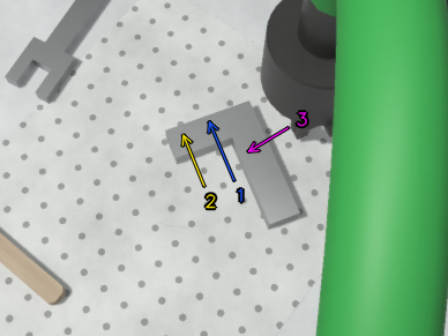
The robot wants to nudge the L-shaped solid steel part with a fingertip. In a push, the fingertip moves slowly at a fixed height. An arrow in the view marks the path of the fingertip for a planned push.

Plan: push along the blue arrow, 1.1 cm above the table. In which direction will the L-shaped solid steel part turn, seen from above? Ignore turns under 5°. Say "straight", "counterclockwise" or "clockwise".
clockwise
